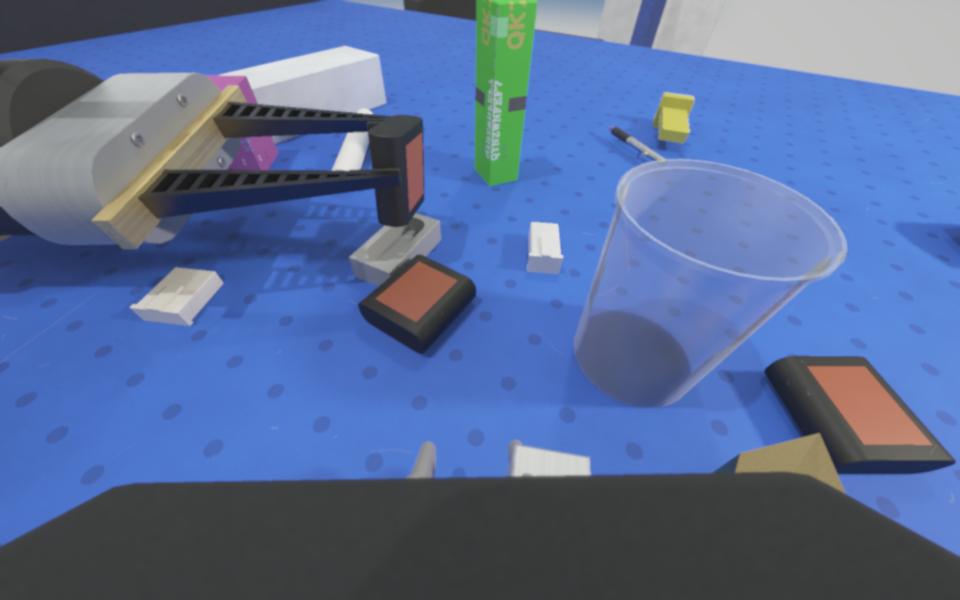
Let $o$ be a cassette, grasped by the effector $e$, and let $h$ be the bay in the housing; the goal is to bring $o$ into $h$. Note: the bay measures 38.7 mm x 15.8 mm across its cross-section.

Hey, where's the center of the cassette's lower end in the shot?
(402, 209)
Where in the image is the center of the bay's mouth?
(396, 237)
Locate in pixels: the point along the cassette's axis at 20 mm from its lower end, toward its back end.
(400, 169)
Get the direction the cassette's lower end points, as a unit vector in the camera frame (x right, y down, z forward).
[-0.08, 0.77, 0.63]
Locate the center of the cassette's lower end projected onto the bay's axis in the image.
(392, 214)
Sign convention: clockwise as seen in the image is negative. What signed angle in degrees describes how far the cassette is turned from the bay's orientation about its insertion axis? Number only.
16
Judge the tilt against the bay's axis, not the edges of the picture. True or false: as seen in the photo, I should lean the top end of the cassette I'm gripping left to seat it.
True
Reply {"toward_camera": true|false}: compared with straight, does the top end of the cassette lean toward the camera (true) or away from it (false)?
{"toward_camera": false}
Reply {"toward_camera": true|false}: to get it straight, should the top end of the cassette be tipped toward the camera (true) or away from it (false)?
{"toward_camera": true}
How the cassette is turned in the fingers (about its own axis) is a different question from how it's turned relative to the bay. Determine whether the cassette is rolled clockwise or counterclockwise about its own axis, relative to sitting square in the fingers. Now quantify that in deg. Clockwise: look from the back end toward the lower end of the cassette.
11° clockwise
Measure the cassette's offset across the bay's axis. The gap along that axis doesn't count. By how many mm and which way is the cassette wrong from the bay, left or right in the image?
5.4 mm right
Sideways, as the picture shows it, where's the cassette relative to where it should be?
Too far right
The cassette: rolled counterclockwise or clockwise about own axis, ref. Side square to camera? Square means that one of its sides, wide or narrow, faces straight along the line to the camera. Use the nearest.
Clockwise
